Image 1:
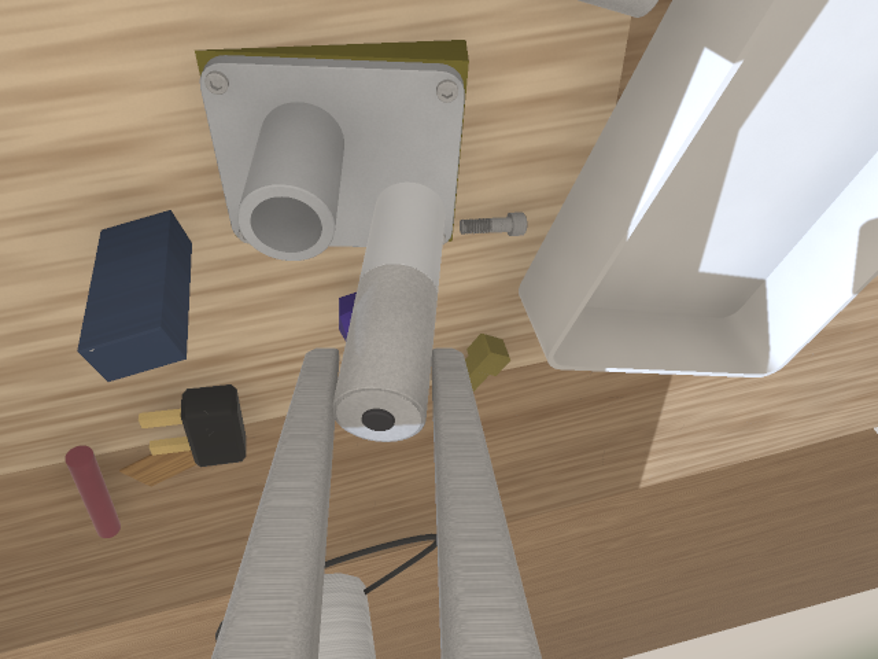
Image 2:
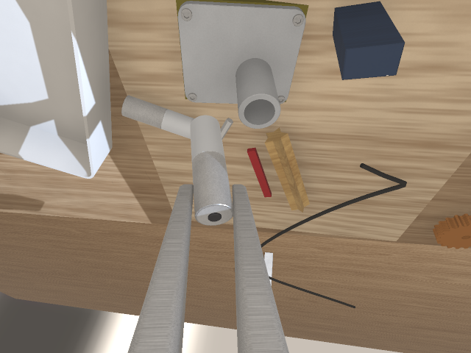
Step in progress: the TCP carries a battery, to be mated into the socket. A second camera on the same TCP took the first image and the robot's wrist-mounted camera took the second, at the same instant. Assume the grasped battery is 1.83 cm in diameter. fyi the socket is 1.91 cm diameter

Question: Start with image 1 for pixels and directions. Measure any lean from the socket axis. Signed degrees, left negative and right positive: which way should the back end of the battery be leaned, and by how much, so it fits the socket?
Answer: +5.8°
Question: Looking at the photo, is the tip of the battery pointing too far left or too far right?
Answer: It's pointing too far right.
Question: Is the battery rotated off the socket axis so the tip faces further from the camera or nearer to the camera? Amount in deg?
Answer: Nearer, 1.1 deg
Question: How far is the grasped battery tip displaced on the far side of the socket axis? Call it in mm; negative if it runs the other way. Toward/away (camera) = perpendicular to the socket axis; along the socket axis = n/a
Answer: -12.7
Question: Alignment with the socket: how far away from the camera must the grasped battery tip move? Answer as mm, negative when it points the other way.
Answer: 12.7
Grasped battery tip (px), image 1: (410, 210)
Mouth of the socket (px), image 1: (286, 225)
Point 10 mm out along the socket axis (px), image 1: (281, 249)
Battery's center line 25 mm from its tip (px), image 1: (400, 276)
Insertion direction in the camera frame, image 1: [-0.04, -0.74, 0.68]
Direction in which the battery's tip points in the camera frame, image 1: [0.06, -0.74, 0.67]
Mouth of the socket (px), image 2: (259, 112)
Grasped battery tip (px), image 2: (205, 126)
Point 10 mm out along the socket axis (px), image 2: (261, 123)
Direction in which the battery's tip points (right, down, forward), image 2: [-0.14, -0.76, 0.64]
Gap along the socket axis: 3.9 mm
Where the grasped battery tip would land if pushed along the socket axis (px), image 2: (205, 122)
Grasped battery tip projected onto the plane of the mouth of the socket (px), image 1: (410, 201)
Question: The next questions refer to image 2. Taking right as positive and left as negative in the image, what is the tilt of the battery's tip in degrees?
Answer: -5.9°
